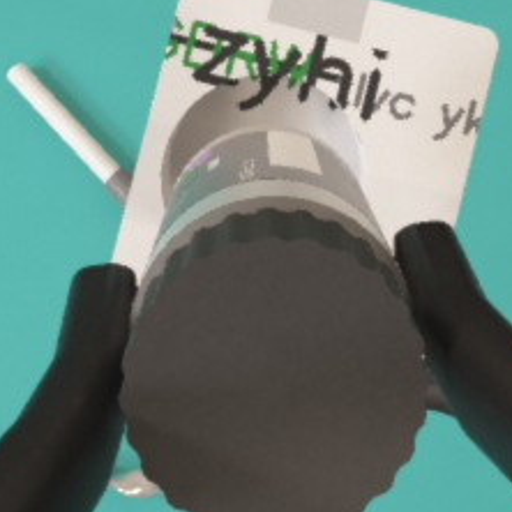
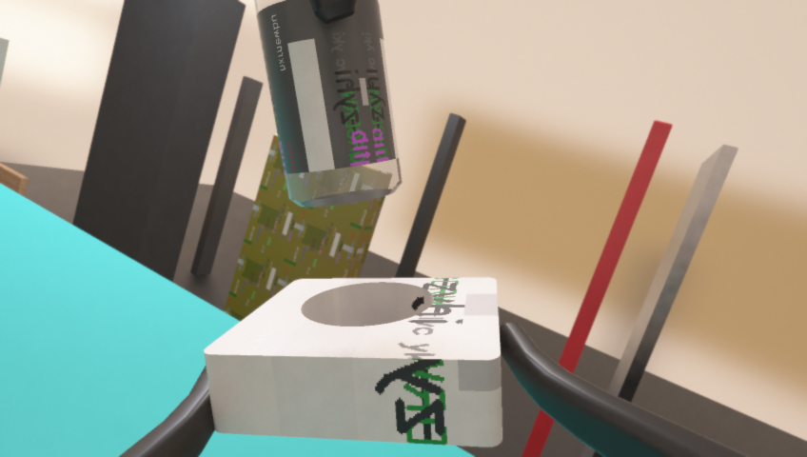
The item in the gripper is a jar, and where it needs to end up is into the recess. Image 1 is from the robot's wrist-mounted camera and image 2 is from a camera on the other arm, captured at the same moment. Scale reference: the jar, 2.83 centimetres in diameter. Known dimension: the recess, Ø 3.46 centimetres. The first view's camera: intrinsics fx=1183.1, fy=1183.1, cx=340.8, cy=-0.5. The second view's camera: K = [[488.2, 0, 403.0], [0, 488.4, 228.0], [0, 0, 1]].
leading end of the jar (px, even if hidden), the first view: (267, 221)
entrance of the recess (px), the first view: (265, 178)
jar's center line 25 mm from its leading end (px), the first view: (269, 266)
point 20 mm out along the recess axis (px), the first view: (265, 192)
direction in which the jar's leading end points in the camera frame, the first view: [-0.07, -0.03, 1.00]
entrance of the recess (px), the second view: (367, 301)
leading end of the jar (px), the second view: (347, 197)
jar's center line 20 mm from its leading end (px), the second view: (334, 116)
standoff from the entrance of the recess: 27.7 mm
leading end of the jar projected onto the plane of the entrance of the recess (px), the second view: (355, 302)
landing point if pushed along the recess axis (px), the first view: (266, 197)

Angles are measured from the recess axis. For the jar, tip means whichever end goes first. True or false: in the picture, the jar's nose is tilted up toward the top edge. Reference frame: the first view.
True

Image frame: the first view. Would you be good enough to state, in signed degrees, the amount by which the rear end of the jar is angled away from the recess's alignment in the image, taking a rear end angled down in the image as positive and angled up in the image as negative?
+4°

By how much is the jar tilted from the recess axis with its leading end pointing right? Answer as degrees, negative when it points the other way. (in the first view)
-1

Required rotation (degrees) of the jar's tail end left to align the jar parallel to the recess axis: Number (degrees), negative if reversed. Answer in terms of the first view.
1

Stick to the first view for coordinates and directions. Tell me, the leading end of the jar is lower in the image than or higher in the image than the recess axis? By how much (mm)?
3.1 mm lower

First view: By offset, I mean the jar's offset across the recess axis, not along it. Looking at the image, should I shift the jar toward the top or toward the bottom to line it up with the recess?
Shift it toward the top of the image.
